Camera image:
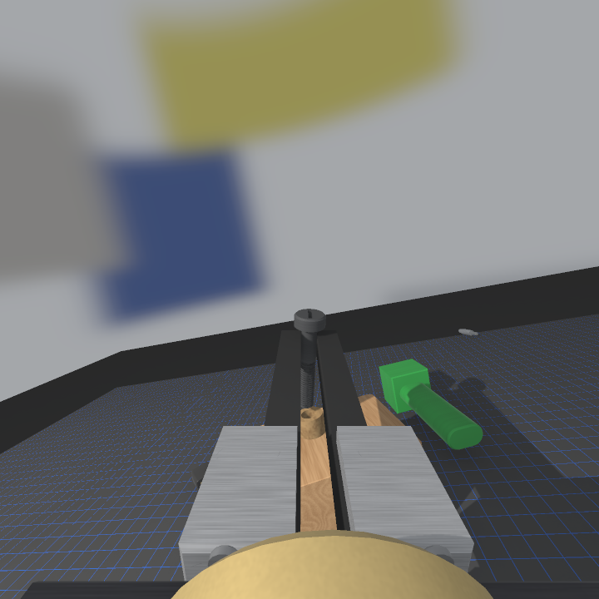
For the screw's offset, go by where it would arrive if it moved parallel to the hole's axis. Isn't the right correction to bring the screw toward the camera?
Yes
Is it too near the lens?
No
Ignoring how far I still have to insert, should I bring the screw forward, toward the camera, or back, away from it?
I should bring it forward.
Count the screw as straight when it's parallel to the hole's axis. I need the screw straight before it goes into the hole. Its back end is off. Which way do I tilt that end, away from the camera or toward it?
Away from the camera.
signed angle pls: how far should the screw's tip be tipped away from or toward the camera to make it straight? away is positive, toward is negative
-14°
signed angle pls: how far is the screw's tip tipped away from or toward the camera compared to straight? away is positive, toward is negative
+14°
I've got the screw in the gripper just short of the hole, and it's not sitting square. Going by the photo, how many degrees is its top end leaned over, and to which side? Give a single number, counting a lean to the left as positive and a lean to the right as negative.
-12°
